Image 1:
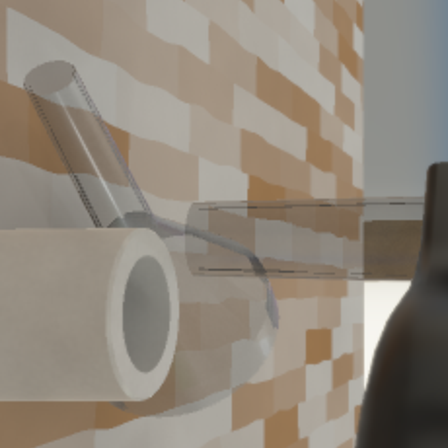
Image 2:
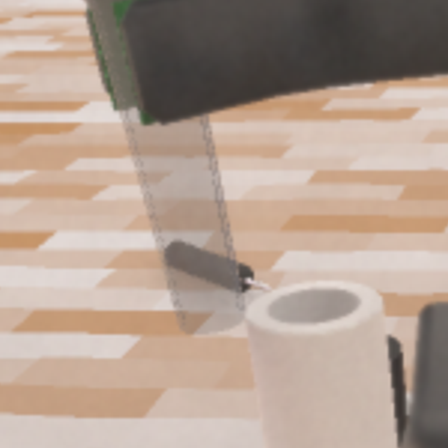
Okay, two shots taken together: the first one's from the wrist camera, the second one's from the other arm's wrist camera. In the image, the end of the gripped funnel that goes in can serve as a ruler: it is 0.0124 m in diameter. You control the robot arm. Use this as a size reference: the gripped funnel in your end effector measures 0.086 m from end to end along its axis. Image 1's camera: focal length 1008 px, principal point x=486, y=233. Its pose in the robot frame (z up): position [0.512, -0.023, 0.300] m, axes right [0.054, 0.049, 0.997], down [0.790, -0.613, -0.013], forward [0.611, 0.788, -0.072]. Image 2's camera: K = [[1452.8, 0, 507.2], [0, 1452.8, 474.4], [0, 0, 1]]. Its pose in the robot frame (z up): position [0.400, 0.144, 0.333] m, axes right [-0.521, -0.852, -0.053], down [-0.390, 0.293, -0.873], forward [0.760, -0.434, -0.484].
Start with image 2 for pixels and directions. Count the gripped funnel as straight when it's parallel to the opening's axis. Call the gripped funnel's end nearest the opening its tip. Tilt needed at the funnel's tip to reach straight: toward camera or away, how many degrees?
Away, 2°
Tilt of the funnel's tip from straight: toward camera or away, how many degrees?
Toward, 2°
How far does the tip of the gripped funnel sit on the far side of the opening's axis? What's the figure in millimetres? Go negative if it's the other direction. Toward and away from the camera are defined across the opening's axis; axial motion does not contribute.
-5
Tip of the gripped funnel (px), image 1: x=195, y=239
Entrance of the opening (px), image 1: x=147, y=313
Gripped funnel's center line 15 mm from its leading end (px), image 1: x=306, y=239
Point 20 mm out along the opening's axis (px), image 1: x=309, y=312
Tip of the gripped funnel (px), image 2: x=213, y=321
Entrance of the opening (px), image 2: x=313, y=305
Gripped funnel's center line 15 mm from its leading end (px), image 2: x=190, y=223
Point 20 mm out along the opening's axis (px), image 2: x=297, y=177
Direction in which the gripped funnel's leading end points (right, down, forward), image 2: [0.12, 0.88, 0.46]
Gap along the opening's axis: 1 mm
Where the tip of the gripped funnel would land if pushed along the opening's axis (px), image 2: x=214, y=329
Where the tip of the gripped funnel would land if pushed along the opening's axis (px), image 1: x=186, y=239
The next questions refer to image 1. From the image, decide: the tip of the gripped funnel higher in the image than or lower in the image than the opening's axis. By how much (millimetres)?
9 mm higher
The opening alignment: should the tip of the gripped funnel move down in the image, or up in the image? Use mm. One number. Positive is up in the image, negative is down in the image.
-9
